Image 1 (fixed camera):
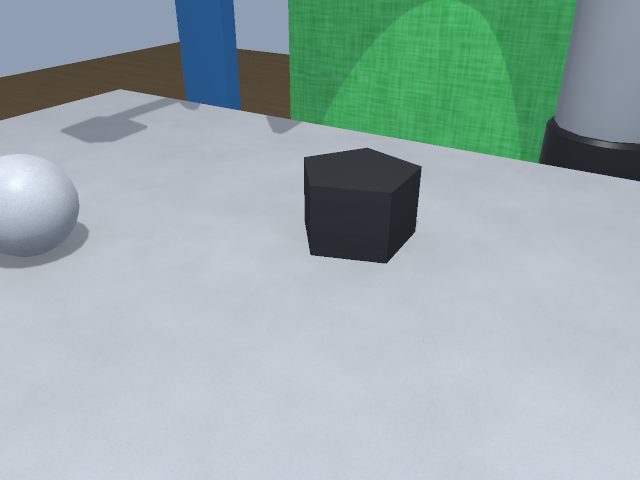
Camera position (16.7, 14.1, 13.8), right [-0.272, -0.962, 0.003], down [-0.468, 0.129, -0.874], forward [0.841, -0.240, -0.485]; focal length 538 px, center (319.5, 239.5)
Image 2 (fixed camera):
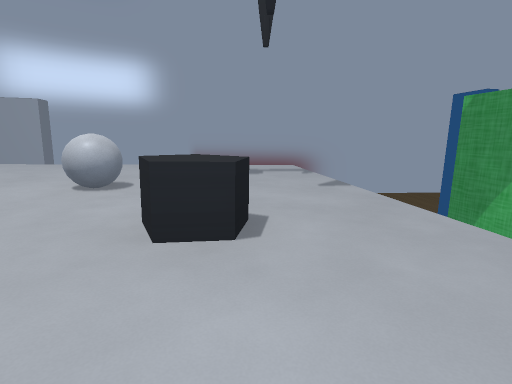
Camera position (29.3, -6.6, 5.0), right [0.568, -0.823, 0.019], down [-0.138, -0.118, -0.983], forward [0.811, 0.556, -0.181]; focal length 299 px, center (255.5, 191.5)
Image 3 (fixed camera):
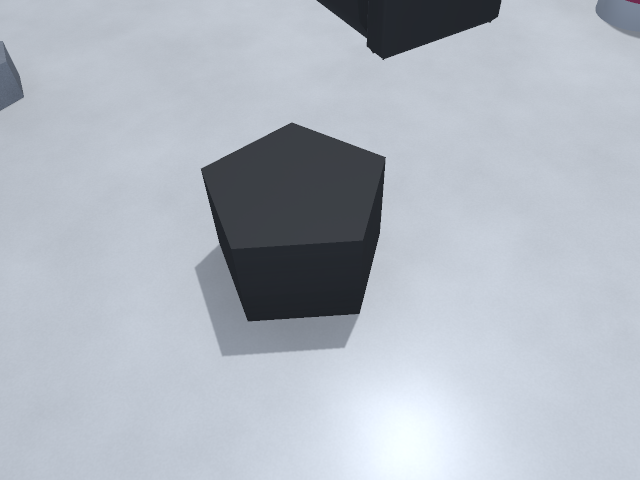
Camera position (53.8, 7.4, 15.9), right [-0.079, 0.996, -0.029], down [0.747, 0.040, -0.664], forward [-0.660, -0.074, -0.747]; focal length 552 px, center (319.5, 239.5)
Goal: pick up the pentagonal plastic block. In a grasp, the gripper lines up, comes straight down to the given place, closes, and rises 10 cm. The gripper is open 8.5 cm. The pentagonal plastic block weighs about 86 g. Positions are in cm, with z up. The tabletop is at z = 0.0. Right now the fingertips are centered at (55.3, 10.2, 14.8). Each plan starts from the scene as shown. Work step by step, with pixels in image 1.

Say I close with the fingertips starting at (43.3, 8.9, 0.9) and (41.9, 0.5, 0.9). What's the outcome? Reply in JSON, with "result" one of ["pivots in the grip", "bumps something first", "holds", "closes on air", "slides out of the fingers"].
Open fingertips: (279, 207) and (428, 200)
Their height above the table: 0.9 cm
Way in: clear.
The fingers overlap it by 2.9 cm from their tips.
Width at the pads: 4.6 cm
Once gripped, the pads press on it about 20° from head-on.
Weight: about 86 g
Center of mass: (357, 202), 2.1 cm horizontally from the middle of where it's gripped
The pads can hold that.
Answer: {"result": "holds"}

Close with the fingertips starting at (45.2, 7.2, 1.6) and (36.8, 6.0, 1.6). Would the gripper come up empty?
Open fingertips: (300, 180) and (369, 245)
Their height above the table: 1.6 cm
Way in: clear.
The fingers overlap it by 2.2 cm from their tips.
Width at the pads: 5.1 cm
Once gripped, the pads press on it about 20° from head-on.
Weight: about 86 g
Center of mass: (357, 202), 1.3 cm horizontally from the middle of where it's gripped
The pads can hold that.
Answer: No

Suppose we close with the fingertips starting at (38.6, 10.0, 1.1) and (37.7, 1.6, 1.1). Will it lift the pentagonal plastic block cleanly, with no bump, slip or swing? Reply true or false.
Open fingertips: (276, 248) and (446, 234)
Their height above the table: 1.1 cm
Way in: clear.
The fingers overlap it by 2.7 cm from their tips.
They meet a corner or a slope.
That's too steep for friction to hold.
Answer: false

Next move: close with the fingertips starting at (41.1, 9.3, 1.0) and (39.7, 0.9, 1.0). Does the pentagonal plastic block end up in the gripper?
Open fingertips: (280, 224) and (440, 217)
Their height above the table: 1.0 cm
Way in: clear.
The fingers overlap it by 2.8 cm from their tips.
Width at the pads: 5.8 cm
Once gripped, the pads press on it head-on.
Weight: about 86 g
Center of mass: (357, 202), 0.5 cm horizontally from the middle of where it's gripped
The pads can hold that.
Answer: Yes.
